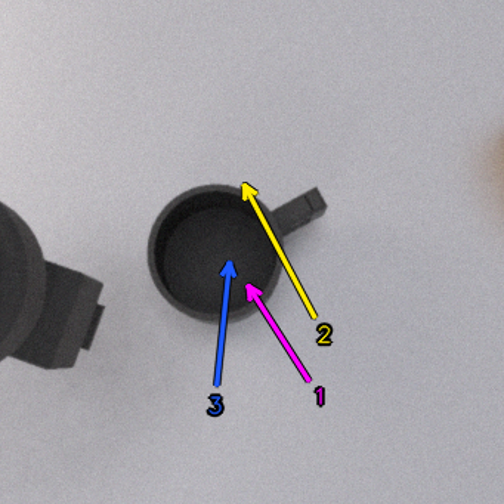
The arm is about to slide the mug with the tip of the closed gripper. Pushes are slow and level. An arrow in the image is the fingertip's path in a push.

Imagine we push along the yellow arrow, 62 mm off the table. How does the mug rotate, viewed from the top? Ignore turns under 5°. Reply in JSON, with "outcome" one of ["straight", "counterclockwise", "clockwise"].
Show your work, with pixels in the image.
The push goes from (314, 316) to (244, 185).
In the image, it goes mostly up.
The center of mass is at (228, 252). Projected to the push's height, it's at (227, 248).
The push's line passes right of the center of mass.
Pushing up, right of the center of mass, turns it counterclockwise.
Answer: {"outcome": "counterclockwise"}
